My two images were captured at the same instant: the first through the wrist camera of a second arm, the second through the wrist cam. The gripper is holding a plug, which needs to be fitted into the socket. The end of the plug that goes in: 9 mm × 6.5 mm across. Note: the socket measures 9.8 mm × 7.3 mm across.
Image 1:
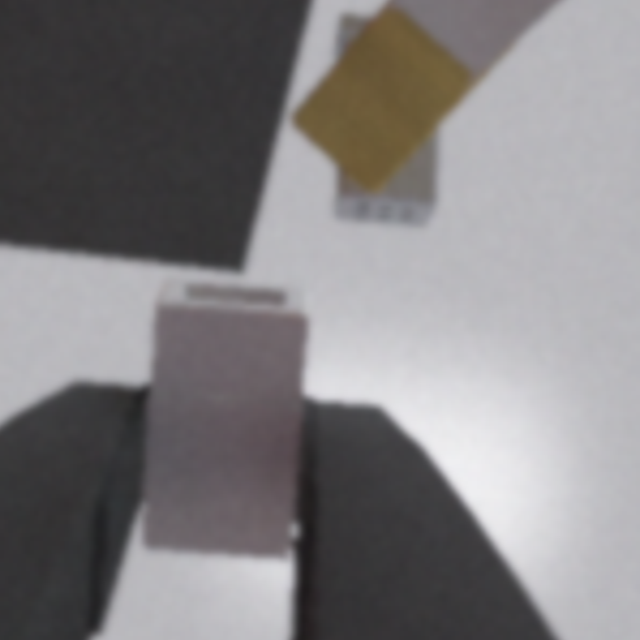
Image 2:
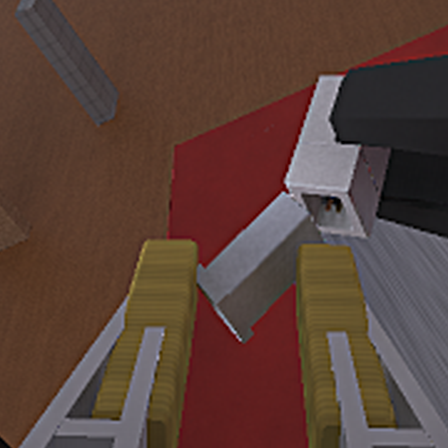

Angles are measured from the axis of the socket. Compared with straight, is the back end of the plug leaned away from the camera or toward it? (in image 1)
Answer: Away from the camera

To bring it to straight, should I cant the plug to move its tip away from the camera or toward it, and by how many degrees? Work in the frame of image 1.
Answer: Tip away from the camera, 31°

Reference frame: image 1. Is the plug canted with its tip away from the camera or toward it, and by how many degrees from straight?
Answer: Tip toward the camera, 31°

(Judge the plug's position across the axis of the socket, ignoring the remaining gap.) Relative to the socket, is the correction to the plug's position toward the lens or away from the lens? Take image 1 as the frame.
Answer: Away from the lens

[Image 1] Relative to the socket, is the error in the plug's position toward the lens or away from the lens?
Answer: Toward the lens

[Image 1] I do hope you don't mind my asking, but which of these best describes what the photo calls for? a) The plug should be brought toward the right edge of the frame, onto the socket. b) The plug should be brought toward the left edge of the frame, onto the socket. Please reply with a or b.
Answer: b
